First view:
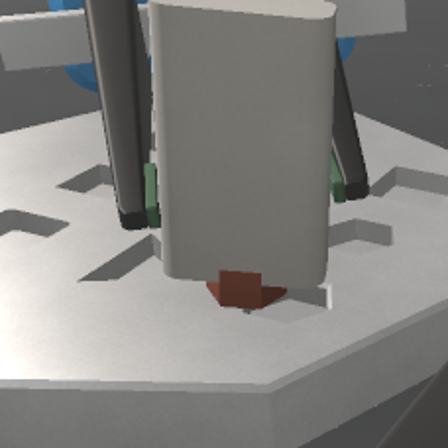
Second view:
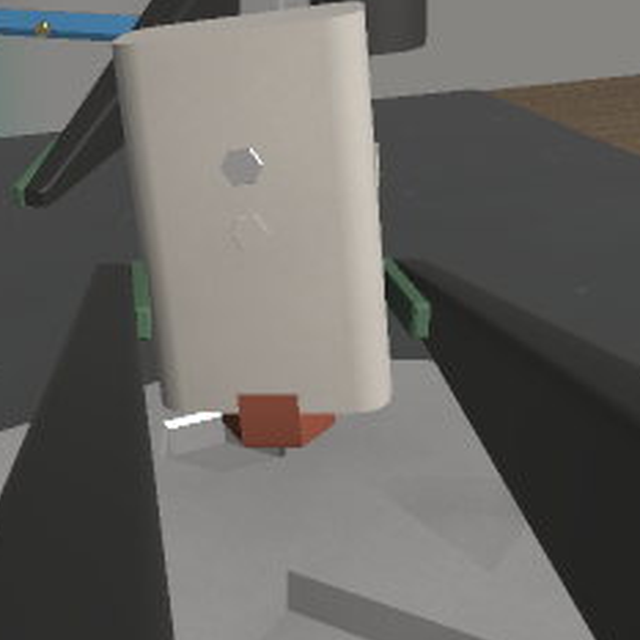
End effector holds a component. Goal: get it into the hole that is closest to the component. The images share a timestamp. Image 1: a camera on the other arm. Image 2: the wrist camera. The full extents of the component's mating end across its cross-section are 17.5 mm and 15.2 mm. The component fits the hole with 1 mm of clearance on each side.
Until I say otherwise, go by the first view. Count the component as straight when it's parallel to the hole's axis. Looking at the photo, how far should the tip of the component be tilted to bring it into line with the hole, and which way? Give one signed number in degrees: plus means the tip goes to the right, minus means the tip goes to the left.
4°
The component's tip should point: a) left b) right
b
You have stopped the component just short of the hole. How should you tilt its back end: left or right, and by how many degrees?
Left, 4°
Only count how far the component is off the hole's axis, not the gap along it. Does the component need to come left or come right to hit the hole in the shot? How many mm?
Right, 8.7 mm
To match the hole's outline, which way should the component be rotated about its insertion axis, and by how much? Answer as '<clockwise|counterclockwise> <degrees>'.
clockwise 23
